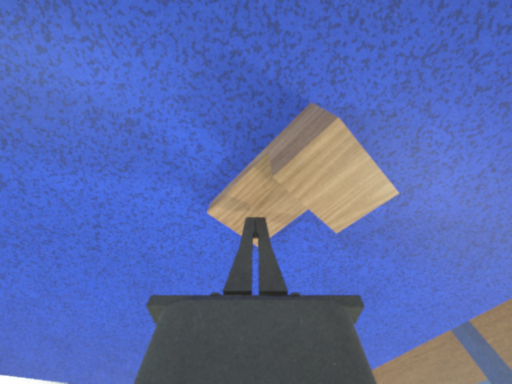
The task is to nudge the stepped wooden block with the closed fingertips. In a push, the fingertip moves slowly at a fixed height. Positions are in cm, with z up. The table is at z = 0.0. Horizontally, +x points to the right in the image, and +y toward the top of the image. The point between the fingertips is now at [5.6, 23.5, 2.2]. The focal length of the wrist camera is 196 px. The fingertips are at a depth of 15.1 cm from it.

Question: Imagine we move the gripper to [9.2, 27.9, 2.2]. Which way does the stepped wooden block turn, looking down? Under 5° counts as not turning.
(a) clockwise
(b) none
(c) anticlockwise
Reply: b

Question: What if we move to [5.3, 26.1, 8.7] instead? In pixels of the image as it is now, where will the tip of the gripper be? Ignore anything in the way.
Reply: [248, 269]

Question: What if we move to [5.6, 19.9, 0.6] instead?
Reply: [255, 237]

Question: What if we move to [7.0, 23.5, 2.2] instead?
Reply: [274, 219]
